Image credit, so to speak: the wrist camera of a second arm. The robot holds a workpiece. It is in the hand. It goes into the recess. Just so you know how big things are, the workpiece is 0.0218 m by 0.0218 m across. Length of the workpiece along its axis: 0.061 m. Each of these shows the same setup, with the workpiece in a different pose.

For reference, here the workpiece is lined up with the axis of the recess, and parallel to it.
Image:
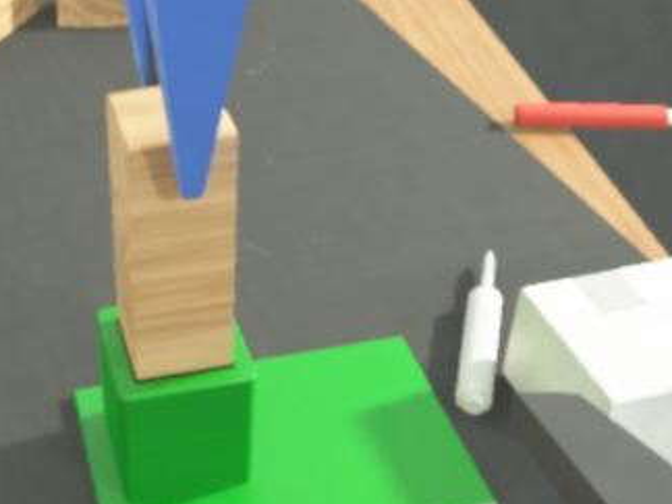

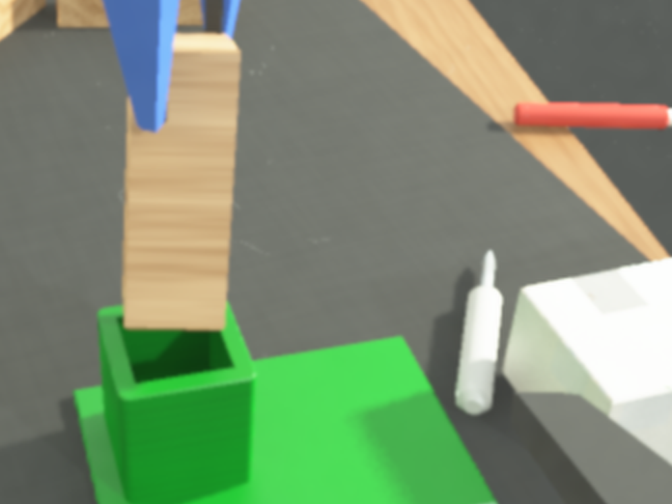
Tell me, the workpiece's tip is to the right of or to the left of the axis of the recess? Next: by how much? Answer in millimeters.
0 mm
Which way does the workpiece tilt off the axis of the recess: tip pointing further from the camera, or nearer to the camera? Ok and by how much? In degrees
20° nearer
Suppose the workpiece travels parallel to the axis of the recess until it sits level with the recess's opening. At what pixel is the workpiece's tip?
(171, 334)
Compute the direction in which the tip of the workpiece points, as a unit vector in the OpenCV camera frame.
[-0.02, 0.95, 0.31]

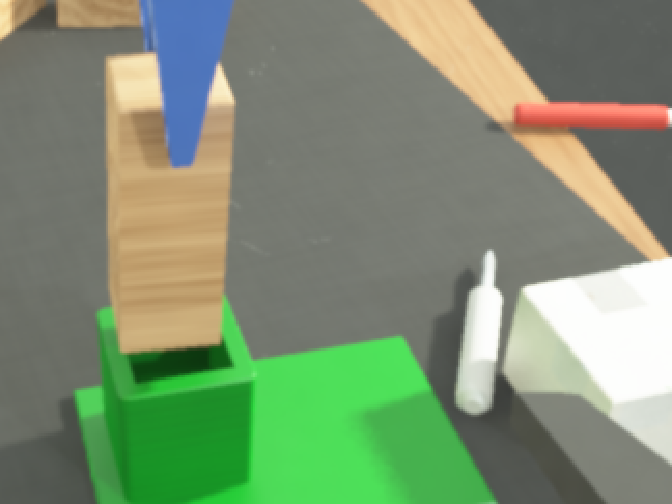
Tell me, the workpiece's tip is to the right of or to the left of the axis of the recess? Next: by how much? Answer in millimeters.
2 mm left
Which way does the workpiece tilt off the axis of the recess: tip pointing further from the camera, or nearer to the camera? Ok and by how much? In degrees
0°
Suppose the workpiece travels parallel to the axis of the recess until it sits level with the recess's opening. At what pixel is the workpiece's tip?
(163, 343)
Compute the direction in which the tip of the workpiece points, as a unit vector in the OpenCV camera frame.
[0.01, 0.80, 0.61]
